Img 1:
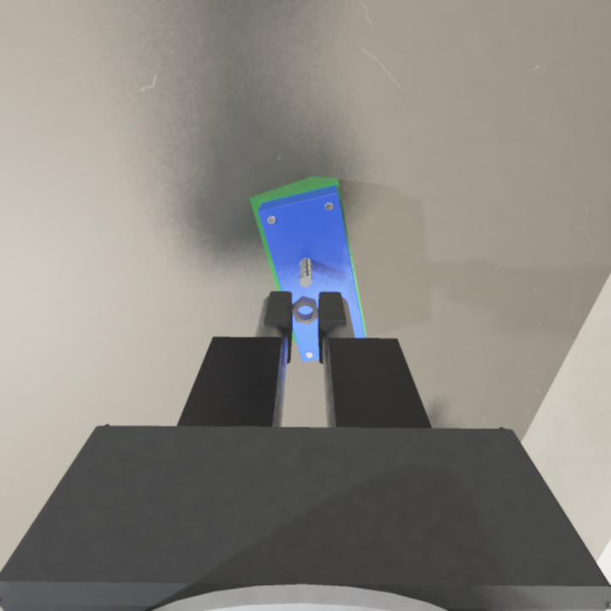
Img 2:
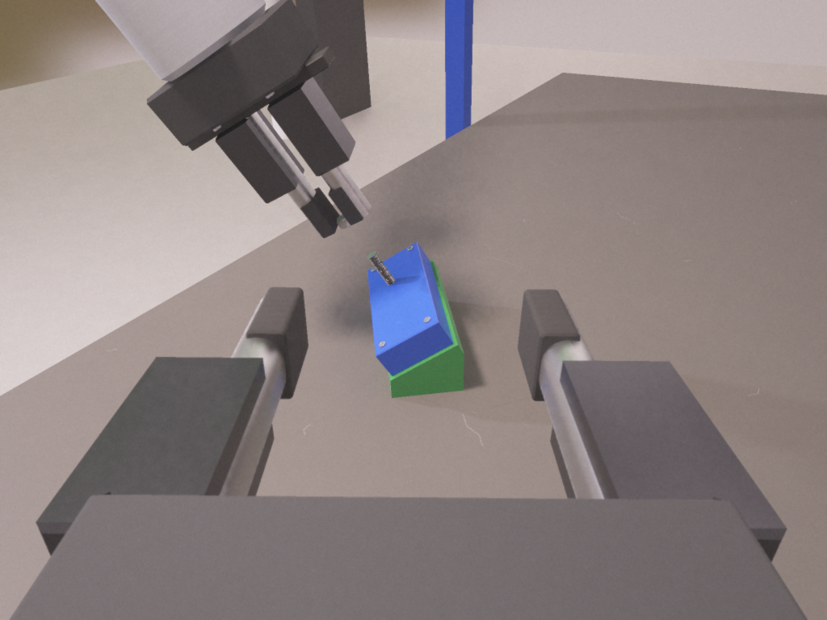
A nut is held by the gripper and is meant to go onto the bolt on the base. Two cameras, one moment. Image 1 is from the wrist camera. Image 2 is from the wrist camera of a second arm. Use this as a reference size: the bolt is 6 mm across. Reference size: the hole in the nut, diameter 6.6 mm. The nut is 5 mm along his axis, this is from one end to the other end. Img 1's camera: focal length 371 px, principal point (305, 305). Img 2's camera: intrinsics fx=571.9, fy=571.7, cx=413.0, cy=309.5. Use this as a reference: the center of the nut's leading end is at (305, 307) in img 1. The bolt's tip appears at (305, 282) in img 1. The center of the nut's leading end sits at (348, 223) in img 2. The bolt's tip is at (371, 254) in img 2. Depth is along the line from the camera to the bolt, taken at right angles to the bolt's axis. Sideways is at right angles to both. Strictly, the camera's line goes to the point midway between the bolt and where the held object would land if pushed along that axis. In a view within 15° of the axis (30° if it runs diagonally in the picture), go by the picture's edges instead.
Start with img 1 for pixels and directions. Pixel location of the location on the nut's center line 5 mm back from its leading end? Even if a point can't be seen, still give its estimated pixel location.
(305, 313)
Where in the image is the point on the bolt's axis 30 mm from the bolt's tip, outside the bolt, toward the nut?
(305, 314)
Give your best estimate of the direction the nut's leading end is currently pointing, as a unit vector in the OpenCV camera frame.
[0.00, -0.48, 0.88]
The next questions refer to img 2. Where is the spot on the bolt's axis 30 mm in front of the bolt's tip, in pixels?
(343, 216)
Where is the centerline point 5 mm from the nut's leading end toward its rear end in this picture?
(343, 216)
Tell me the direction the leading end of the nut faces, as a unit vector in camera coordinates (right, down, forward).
[0.50, 0.68, 0.53]
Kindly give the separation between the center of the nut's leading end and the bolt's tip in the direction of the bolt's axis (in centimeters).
2.46 cm
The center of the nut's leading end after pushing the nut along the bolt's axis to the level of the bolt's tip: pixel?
(371, 254)
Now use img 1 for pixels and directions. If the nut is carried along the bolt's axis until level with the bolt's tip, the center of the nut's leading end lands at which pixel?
(305, 281)
